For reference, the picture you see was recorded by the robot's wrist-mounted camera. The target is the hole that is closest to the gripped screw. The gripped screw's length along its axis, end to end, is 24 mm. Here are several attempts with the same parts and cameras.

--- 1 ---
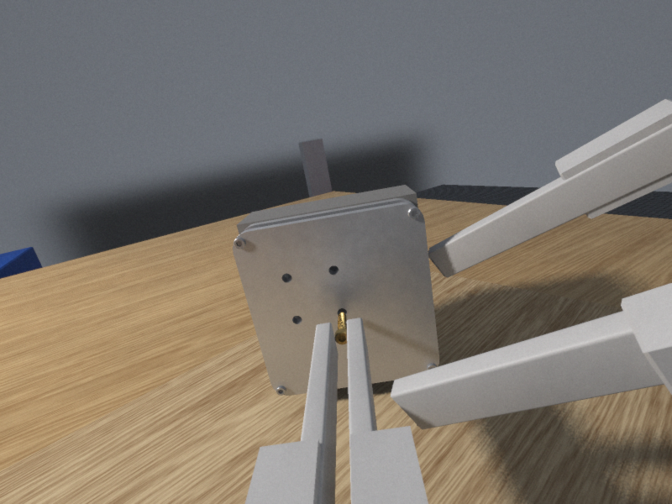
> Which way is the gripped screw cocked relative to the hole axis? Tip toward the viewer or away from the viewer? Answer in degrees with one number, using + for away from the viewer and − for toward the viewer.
0

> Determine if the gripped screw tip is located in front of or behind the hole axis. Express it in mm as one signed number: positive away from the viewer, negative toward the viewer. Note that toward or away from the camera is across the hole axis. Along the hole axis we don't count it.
0.0

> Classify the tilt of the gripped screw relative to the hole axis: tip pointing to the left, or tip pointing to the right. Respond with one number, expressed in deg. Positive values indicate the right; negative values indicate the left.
0

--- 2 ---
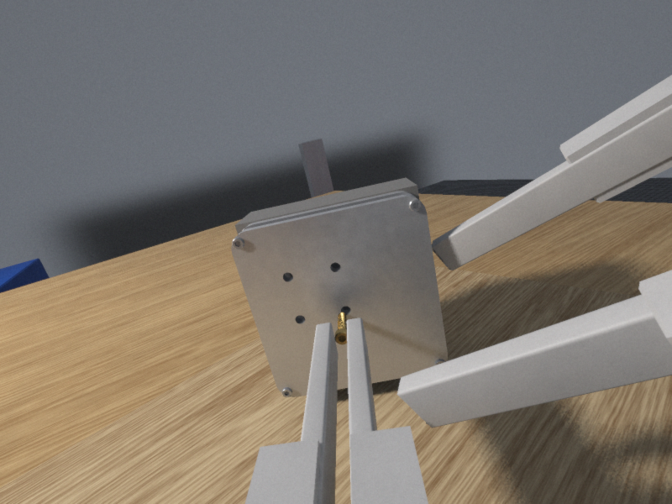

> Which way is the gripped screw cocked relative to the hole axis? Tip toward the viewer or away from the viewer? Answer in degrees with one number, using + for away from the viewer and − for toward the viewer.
0

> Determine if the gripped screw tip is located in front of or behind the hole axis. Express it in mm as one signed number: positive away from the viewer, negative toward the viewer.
+3.5

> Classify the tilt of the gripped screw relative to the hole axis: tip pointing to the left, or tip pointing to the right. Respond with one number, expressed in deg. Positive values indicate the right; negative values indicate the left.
0
